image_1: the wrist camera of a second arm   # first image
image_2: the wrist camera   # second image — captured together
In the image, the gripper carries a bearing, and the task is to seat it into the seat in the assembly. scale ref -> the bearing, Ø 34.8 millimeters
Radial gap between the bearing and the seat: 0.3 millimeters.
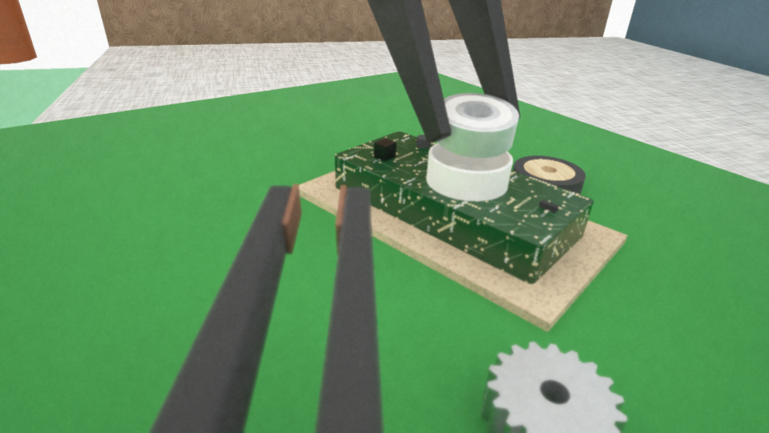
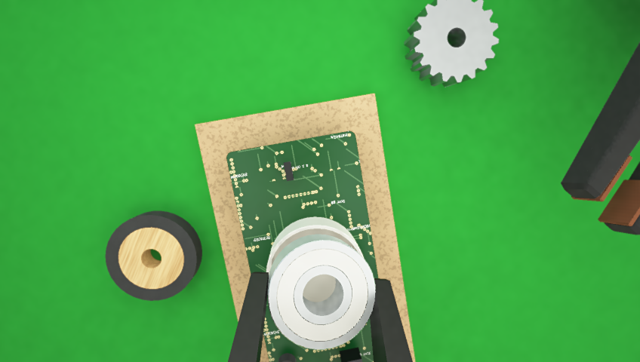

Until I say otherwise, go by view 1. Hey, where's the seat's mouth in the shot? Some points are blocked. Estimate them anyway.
(470,154)
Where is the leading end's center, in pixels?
(473,136)
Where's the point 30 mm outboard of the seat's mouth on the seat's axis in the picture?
(479,88)
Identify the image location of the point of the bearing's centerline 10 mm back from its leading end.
(476,116)
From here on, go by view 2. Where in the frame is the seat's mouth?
(316,274)
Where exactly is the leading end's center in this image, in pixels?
(317,283)
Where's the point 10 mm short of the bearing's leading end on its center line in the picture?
(321,292)
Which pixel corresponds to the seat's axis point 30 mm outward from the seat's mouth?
(321,313)
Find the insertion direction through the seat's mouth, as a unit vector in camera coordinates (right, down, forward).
[-0.06, -0.12, 0.99]
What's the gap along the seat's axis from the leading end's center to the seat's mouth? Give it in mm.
8.4 mm
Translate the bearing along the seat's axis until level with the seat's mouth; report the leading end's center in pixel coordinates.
(316,274)
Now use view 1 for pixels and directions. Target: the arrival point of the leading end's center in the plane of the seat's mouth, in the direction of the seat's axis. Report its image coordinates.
(470,154)
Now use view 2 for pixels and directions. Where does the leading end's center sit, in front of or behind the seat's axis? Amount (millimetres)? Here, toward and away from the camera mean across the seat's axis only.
0.0 mm
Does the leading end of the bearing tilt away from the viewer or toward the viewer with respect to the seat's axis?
away
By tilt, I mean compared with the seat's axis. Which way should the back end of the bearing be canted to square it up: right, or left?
It should be canted left.
